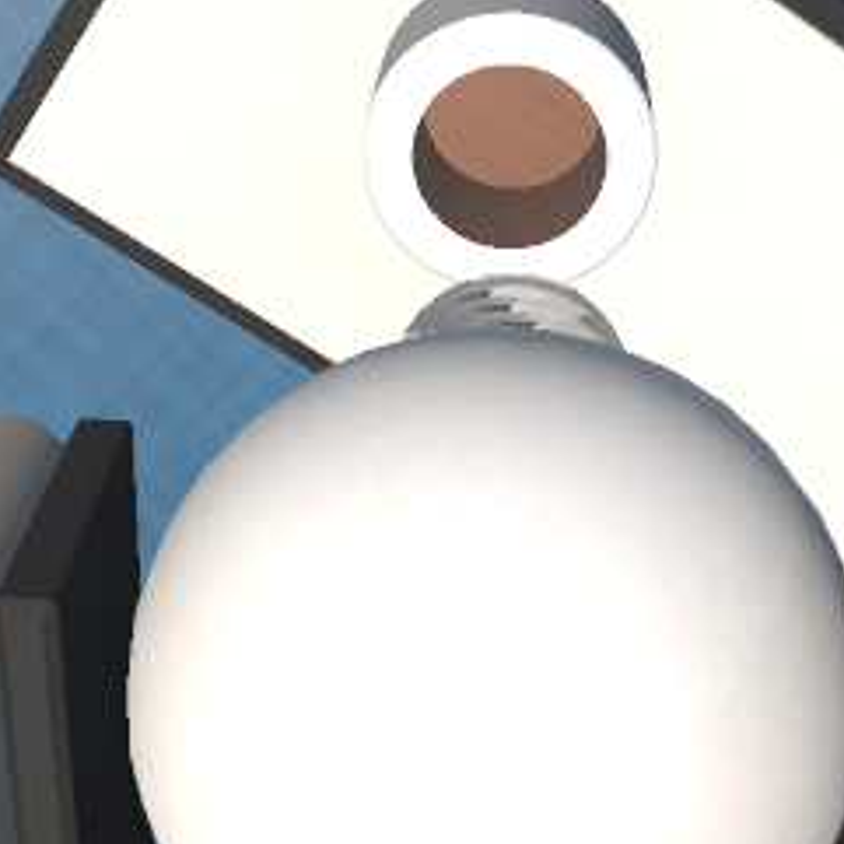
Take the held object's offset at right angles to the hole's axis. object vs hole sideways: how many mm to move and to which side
0.8 mm, left
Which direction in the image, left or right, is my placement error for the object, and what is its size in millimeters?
Right, 0.8 mm
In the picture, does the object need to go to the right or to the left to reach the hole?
It needs to go to the left.
